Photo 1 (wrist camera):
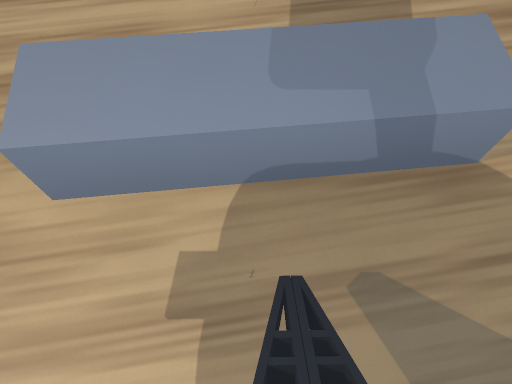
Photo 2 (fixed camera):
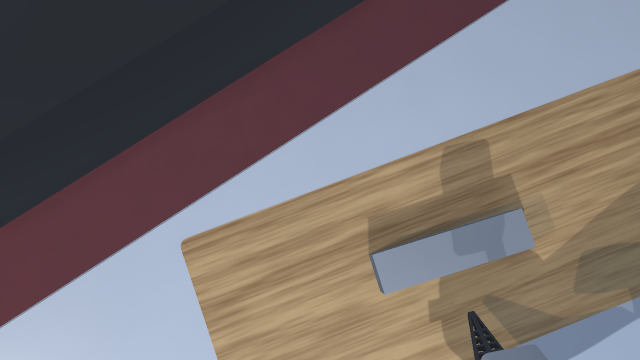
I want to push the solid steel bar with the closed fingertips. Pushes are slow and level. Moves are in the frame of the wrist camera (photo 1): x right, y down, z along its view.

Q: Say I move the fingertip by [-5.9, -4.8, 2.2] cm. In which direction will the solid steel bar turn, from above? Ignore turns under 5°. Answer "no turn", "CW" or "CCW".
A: CW

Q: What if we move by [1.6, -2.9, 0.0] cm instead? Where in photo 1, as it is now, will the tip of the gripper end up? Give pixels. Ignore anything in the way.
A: [357, 163]

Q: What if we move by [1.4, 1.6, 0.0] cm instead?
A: [349, 351]

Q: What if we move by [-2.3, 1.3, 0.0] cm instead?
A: [193, 339]
